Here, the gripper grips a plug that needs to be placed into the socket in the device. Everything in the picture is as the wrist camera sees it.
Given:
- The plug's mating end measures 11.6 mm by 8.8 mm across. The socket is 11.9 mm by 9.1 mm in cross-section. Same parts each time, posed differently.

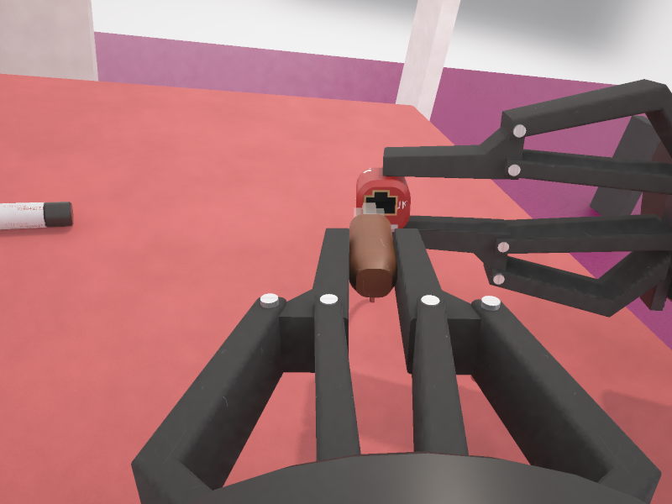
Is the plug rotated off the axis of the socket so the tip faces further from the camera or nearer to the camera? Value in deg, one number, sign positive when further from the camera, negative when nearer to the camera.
-2.7
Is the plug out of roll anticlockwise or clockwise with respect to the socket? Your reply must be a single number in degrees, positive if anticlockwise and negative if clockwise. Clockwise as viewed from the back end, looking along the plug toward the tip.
0.0
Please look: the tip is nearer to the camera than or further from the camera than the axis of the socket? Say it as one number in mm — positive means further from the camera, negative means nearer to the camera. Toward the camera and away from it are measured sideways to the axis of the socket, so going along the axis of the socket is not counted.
2.1

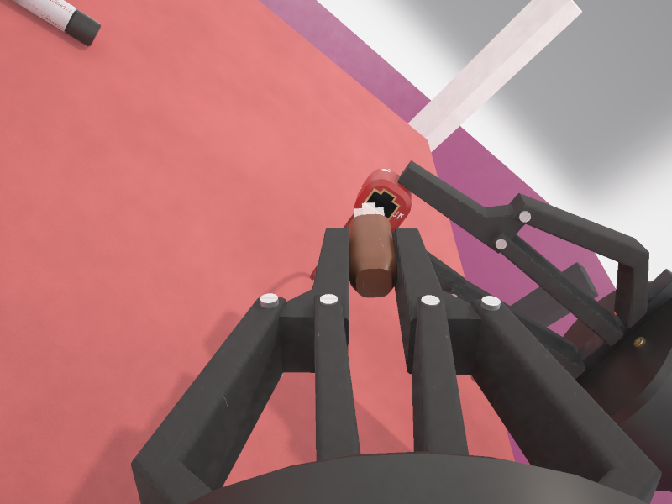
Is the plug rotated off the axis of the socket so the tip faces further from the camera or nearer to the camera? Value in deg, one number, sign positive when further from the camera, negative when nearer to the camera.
-3.1
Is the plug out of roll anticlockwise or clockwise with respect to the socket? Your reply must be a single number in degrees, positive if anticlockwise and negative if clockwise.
35.9
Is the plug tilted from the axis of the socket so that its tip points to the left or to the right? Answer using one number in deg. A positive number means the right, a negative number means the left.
-6.6

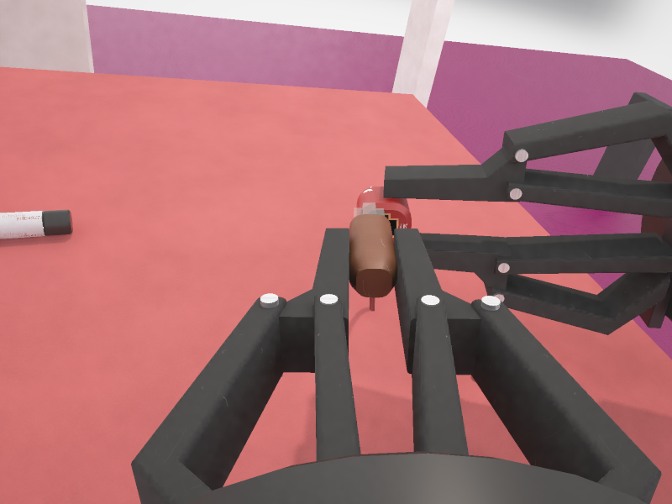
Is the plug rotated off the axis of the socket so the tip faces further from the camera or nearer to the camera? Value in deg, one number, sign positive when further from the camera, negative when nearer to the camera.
0.0
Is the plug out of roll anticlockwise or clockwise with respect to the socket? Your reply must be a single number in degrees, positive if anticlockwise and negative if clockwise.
0.0
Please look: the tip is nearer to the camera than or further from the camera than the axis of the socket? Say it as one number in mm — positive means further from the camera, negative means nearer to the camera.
-6.0
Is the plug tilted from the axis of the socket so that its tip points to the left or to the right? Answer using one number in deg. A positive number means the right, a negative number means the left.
0.0

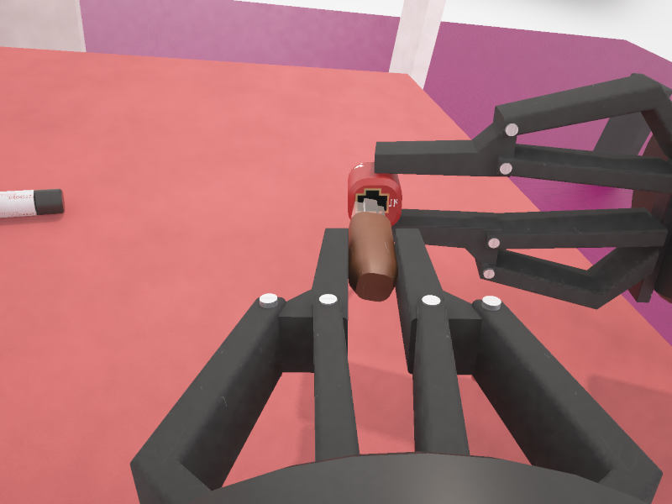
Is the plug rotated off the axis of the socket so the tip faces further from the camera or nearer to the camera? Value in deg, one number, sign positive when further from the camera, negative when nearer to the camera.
-1.9
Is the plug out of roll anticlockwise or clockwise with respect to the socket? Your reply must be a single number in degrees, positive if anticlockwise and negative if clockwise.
-11.2
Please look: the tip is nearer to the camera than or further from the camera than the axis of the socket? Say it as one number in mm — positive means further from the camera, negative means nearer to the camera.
1.0
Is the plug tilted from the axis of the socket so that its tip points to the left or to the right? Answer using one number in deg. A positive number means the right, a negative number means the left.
-0.2

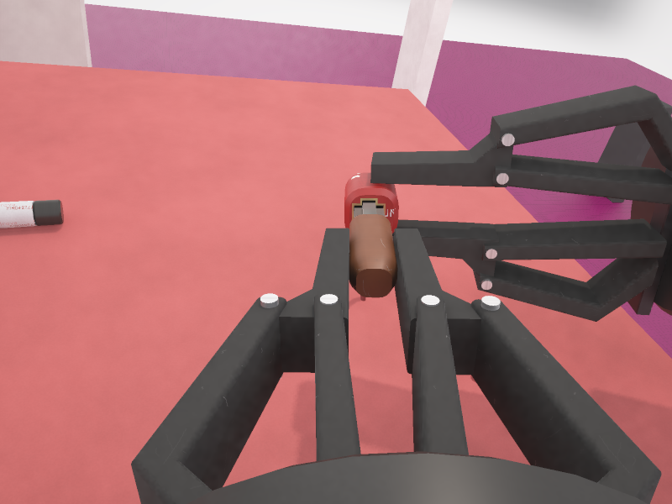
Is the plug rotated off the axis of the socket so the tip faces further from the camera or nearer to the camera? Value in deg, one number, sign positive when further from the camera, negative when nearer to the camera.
0.0
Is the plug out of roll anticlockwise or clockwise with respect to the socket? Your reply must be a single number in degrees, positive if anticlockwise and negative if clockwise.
0.0
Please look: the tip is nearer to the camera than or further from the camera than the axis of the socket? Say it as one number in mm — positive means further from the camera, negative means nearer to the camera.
0.0
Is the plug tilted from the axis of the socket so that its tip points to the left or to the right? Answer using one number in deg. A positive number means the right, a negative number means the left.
0.0

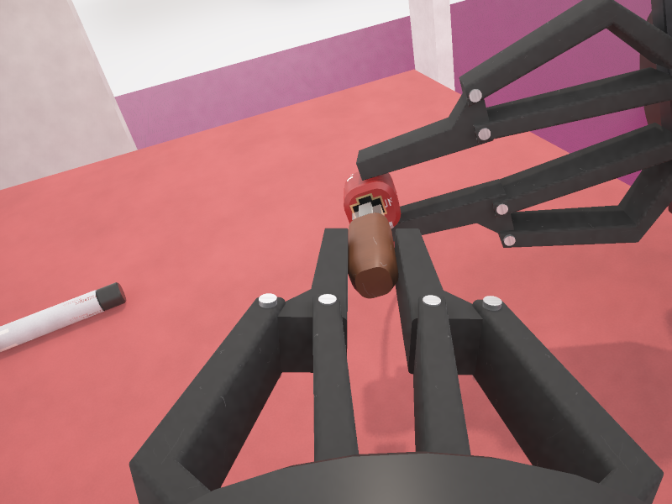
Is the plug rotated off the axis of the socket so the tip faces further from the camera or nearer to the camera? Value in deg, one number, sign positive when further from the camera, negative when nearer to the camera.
0.3
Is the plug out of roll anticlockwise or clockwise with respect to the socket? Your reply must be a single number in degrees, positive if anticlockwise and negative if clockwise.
0.0
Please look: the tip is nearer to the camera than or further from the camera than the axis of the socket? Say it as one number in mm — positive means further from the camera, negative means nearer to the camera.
-0.1
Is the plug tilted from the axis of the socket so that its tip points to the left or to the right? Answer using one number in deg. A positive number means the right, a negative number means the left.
0.1

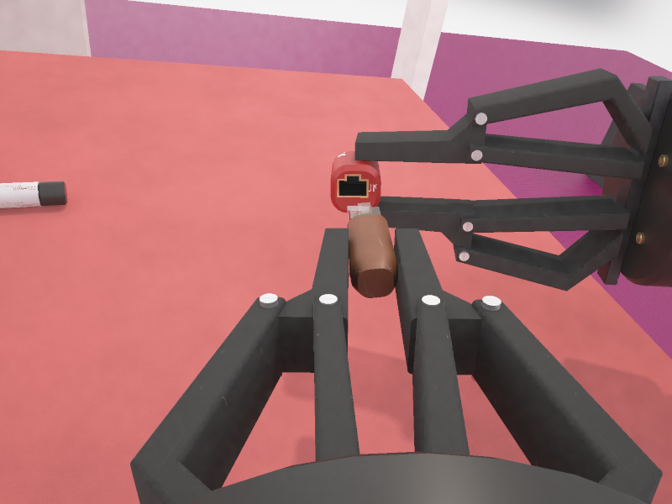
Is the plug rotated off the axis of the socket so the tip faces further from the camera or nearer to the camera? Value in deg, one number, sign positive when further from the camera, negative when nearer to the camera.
0.5
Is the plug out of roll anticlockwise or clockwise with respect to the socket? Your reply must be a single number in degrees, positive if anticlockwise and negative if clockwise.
6.2
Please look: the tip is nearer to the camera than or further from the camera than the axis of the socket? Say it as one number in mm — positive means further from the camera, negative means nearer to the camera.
3.5
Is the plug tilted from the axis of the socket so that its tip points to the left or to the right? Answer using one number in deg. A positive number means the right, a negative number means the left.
-2.2

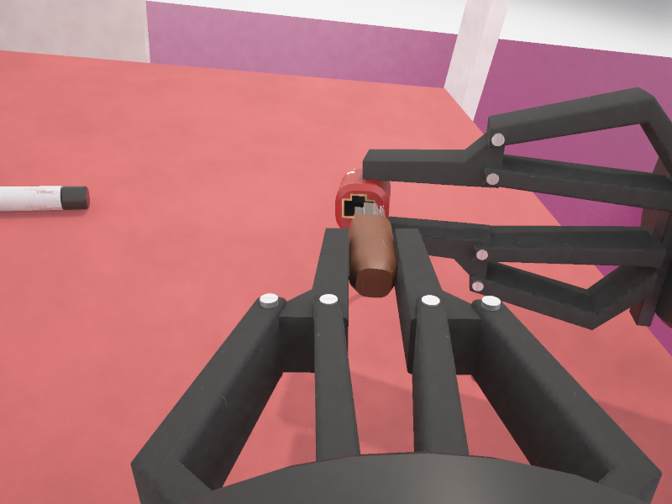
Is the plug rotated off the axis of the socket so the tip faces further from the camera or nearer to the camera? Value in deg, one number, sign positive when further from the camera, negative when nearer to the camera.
1.2
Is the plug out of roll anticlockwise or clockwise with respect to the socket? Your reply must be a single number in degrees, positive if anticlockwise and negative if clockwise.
-5.0
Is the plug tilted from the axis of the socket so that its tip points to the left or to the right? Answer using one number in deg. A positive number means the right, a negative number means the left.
-5.8
